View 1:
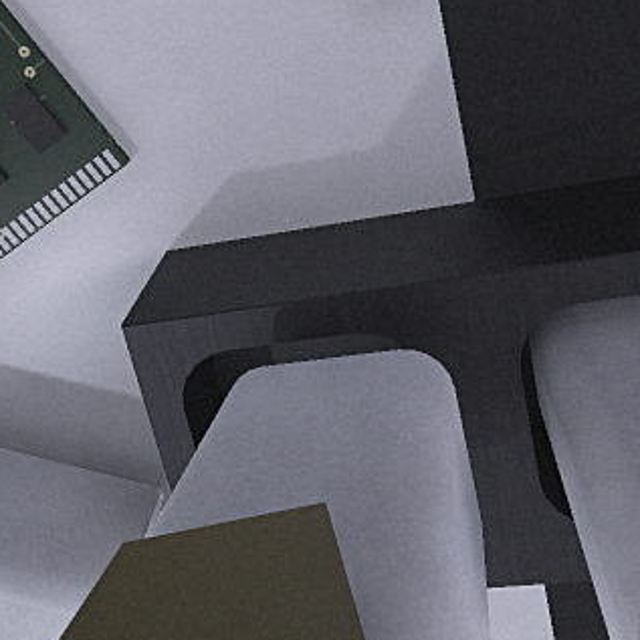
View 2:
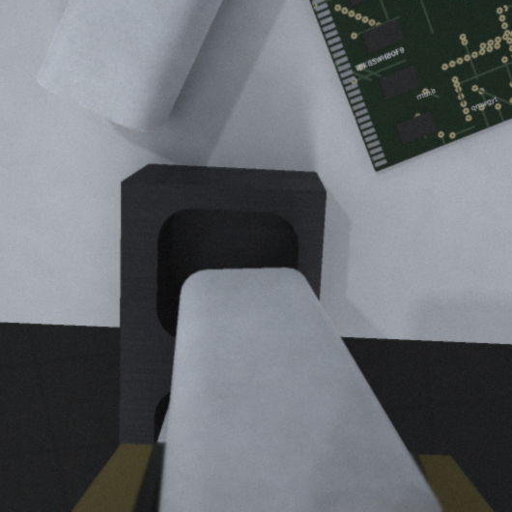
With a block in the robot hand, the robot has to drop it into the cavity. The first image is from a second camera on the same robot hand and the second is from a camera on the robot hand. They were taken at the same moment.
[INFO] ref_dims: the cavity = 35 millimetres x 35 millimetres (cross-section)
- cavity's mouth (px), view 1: (314, 449)
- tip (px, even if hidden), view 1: (353, 463)
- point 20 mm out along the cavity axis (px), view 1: (300, 557)
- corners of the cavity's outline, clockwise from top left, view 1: (169, 358), (414, 325), (457, 539), (226, 558)
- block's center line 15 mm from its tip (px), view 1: (338, 536)
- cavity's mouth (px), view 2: (226, 278)
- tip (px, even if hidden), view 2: (244, 329)
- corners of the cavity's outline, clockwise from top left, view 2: (158, 206), (300, 213), (292, 346), (155, 340)
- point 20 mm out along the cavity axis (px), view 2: (217, 319)
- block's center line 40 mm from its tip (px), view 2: (272, 469)
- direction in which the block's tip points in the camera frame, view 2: [-0.15, -0.09, 0.98]
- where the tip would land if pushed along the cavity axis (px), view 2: (247, 306)
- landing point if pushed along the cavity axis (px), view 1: (356, 411)
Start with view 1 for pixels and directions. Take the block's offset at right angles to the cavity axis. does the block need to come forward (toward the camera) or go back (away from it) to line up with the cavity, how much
back, 7.1 mm
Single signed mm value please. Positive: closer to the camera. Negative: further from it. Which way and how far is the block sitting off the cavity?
7.1
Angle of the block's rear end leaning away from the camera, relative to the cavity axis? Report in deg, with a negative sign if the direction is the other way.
-7.8
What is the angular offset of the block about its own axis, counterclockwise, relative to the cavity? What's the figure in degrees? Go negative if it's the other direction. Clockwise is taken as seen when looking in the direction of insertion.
0.9
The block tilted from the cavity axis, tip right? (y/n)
yes
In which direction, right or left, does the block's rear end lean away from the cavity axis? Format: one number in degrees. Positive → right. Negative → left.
-4.7
